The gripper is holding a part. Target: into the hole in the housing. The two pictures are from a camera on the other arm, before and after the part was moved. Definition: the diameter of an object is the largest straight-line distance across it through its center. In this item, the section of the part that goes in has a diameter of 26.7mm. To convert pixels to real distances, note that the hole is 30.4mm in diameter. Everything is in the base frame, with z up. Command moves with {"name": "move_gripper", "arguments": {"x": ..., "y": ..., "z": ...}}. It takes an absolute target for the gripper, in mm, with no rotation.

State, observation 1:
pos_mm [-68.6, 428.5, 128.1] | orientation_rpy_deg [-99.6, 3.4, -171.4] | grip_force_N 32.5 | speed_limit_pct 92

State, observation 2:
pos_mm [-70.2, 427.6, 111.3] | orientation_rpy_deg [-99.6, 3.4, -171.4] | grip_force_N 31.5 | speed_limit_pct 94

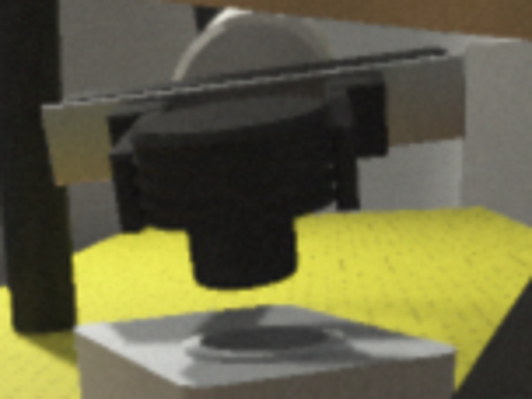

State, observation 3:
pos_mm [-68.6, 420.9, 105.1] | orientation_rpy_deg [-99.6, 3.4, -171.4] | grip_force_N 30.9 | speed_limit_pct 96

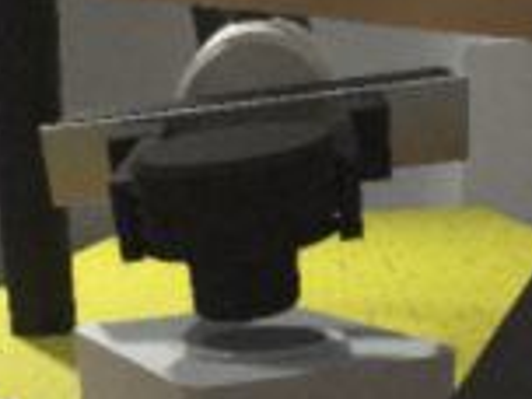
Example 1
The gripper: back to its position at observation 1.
{"name": "move_gripper", "arguments": {"x": -68.6, "y": 428.5, "z": 128.1}}
